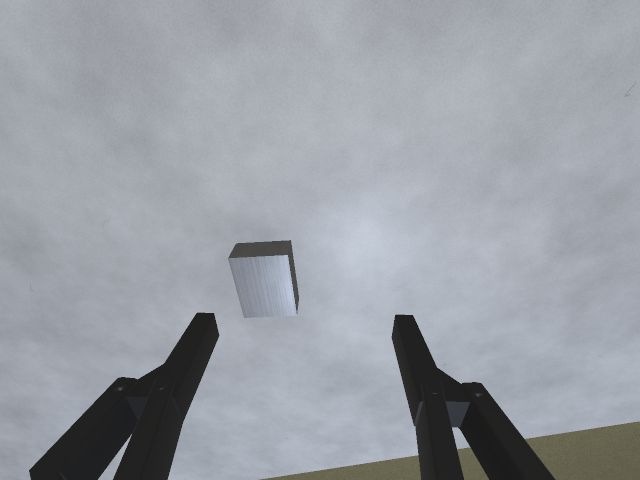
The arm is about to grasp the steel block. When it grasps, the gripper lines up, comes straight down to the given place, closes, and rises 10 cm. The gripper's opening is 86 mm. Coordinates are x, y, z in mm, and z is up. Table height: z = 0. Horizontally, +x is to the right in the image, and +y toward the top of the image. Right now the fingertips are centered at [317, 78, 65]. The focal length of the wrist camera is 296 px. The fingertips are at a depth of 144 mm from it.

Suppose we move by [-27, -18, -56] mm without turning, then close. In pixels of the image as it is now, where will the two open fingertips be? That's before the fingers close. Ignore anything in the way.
[208, 283] and [334, 284]

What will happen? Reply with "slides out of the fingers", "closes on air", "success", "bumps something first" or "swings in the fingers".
success
